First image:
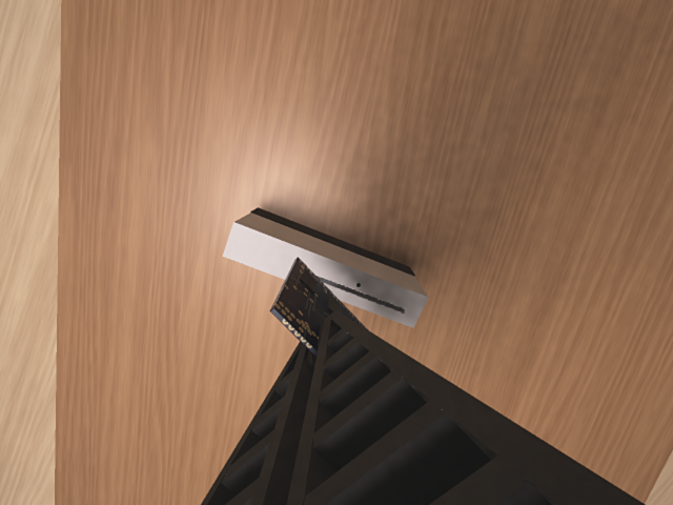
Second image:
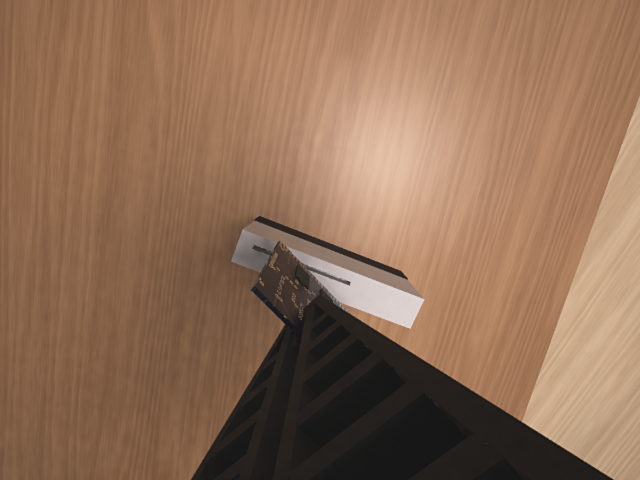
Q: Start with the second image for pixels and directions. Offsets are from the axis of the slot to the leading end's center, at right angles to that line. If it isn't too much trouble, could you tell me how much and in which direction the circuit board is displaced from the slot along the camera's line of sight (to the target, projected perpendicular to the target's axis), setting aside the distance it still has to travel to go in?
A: 2.3 mm away from the camera
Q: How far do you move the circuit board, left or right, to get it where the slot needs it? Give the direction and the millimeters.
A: 8.2 mm left
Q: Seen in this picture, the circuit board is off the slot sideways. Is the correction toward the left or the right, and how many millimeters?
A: Toward the left, 8.2 mm
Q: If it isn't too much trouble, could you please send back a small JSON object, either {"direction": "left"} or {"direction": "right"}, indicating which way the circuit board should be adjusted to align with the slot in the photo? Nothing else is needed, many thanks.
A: {"direction": "left"}
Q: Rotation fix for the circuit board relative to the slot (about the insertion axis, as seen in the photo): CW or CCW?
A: CCW
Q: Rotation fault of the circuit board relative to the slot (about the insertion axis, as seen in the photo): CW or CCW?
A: CW
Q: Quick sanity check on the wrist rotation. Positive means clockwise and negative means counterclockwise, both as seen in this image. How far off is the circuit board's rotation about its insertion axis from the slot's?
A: 26°
